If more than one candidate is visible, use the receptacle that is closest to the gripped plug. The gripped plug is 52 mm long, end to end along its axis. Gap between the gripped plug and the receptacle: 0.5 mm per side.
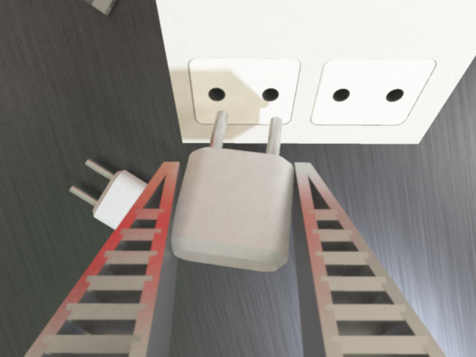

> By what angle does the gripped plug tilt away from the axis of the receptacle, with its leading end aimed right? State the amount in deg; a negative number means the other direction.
8

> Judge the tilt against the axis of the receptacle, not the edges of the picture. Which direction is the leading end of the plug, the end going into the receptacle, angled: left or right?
right

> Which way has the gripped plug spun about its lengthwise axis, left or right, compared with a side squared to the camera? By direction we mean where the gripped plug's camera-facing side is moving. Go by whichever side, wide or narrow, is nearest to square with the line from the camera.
Left

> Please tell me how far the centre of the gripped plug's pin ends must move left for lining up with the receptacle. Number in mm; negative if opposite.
1.9

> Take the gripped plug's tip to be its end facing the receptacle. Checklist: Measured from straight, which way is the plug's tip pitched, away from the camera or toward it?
The tip is pitched 6° toward the camera.

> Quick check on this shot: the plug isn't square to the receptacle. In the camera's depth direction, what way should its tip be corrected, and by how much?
Away from the camera, 6°

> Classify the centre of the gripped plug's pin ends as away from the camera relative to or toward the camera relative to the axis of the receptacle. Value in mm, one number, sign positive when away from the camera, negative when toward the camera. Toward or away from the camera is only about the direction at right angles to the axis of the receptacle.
4.0

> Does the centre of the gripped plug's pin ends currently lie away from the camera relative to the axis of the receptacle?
Yes
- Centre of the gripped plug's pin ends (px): (249, 116)
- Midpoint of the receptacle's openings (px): (243, 94)
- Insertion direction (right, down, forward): [0.00, -0.80, 0.60]
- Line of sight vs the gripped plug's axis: 49°
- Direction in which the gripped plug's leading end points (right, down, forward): [0.15, -0.85, 0.50]
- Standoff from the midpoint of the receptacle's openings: 6.9 mm
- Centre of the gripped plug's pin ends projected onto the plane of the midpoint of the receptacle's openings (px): (249, 103)
